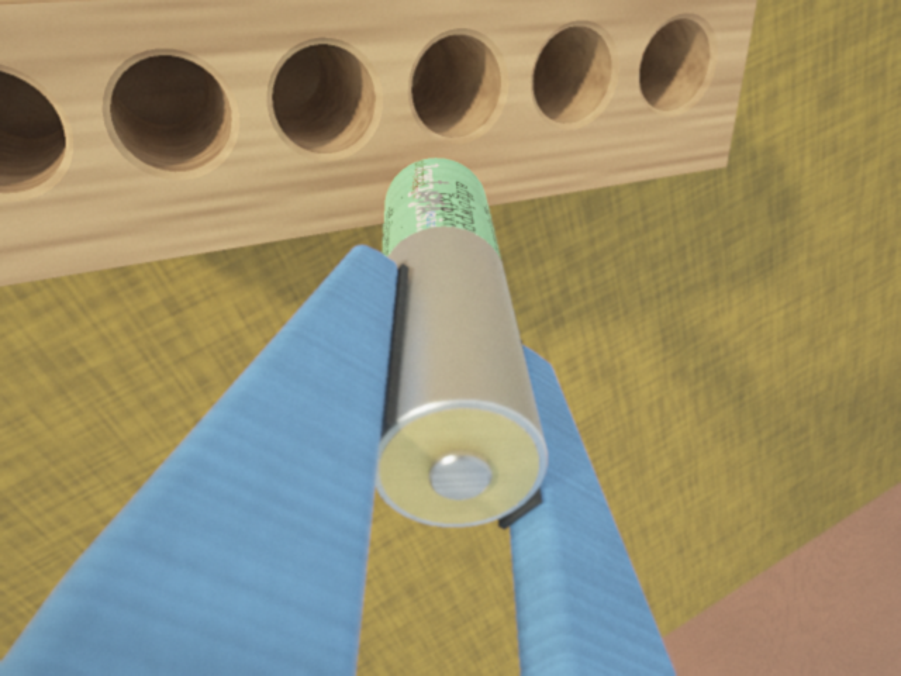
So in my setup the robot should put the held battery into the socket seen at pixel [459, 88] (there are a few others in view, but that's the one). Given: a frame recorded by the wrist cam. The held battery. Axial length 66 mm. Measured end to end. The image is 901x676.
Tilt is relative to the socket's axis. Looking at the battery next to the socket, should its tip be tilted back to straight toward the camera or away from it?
Its tip should be tilted back toward the camera.

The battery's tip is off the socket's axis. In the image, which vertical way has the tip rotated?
Up

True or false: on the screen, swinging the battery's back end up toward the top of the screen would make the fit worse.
False

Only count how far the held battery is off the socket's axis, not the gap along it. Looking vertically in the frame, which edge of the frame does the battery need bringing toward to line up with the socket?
The top edge

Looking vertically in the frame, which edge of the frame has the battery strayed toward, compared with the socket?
The bottom edge
